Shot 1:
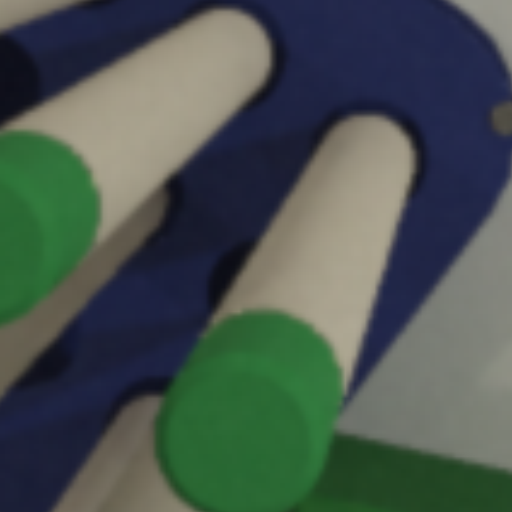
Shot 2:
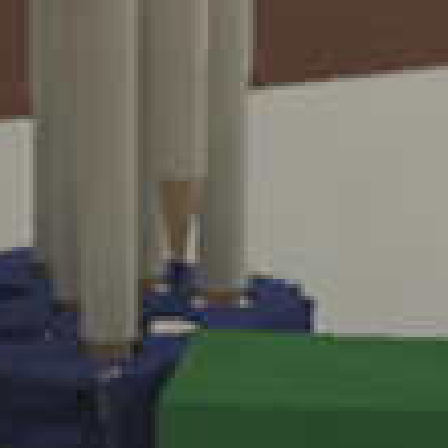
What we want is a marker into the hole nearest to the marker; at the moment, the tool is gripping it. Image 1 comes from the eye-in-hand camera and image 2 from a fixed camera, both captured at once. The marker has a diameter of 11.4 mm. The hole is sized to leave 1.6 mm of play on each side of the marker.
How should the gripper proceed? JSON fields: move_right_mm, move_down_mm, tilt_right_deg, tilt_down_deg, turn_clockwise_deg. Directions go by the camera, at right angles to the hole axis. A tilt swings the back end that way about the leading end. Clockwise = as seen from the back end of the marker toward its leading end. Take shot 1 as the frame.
{"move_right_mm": -2.4, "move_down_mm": 0.1, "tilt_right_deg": 0, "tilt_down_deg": 0, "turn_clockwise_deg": 0}
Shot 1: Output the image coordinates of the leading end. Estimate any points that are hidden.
(276, 310)
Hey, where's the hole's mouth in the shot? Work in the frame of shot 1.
(264, 297)
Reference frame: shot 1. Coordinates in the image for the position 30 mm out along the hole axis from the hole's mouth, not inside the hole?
(232, 355)
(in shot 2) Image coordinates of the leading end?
(178, 286)
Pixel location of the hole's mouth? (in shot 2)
(167, 322)
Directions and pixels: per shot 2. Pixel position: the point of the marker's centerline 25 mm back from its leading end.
(178, 172)
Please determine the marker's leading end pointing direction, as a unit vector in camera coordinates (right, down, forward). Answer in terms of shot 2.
[-0.05, 0.97, 0.22]
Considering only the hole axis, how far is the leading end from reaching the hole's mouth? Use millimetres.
8 mm
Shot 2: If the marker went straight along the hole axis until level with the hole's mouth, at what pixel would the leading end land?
(178, 321)
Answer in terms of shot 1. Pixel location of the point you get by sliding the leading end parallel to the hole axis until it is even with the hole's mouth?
(283, 296)
